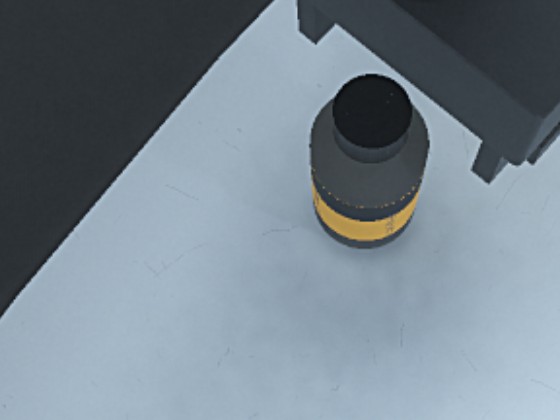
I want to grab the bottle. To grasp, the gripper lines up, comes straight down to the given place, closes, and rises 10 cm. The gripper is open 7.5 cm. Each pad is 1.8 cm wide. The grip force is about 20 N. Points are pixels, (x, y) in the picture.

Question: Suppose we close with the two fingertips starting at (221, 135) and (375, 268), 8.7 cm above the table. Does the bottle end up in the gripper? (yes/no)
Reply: no
